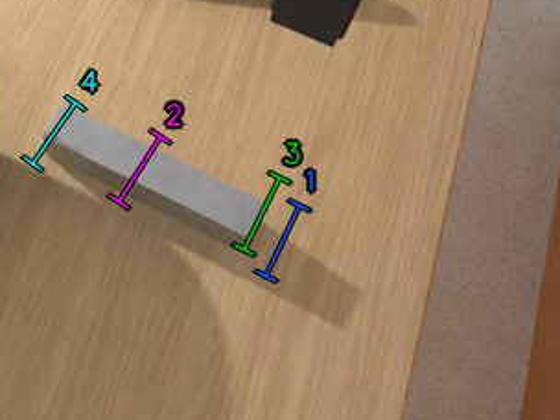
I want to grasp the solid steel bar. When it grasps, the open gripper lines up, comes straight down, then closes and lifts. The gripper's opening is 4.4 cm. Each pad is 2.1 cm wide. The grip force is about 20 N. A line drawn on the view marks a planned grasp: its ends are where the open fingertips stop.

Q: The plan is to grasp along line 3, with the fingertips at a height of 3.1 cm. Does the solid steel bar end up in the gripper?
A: No.
